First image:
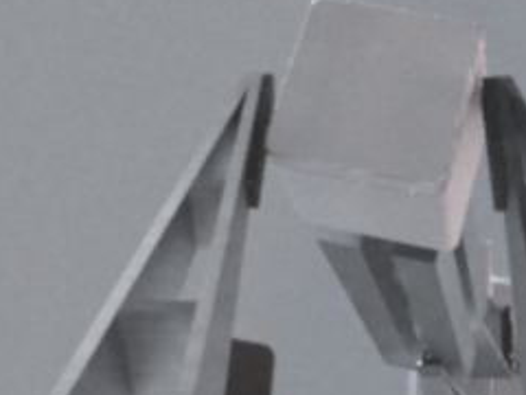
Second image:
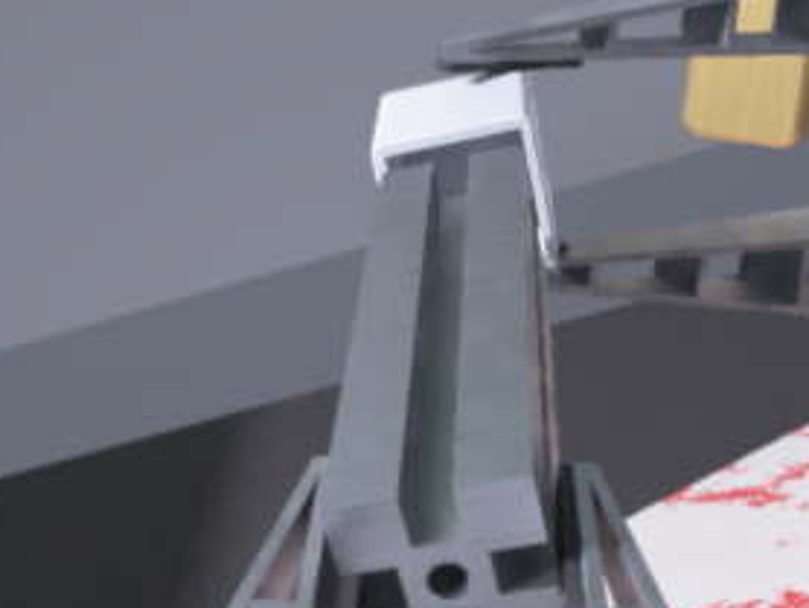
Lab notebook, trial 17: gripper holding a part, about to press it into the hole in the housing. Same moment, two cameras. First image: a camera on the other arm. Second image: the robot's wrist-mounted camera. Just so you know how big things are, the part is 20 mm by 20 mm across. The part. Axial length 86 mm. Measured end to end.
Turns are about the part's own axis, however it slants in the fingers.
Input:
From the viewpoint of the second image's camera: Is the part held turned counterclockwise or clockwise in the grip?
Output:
Counterclockwise
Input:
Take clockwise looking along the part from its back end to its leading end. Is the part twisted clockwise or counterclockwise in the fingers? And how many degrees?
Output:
14 degrees counterclockwise
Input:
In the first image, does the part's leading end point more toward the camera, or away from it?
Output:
Toward
